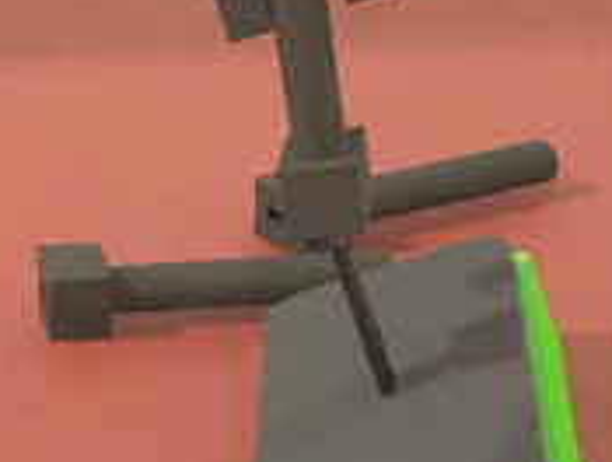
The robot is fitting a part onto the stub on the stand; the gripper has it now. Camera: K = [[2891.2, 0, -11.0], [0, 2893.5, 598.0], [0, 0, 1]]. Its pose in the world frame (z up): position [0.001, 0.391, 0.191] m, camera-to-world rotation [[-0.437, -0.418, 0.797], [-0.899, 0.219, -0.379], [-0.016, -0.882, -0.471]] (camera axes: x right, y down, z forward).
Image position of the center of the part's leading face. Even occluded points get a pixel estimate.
(330, 217)

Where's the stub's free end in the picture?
(337, 241)

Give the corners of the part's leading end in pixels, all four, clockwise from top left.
(296, 202), (374, 193), (365, 234), (286, 242)

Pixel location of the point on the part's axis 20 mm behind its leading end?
(311, 87)

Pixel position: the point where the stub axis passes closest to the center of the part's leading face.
(330, 220)

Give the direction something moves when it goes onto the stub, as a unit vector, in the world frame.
[-0.18, -0.29, -0.94]

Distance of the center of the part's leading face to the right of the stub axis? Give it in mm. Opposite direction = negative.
0

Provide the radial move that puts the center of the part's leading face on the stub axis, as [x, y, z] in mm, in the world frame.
[-1.0, 0.7, 0.0]

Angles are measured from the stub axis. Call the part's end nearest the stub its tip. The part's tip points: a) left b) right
a

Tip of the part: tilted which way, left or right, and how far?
10° to the left

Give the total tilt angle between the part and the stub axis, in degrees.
10°
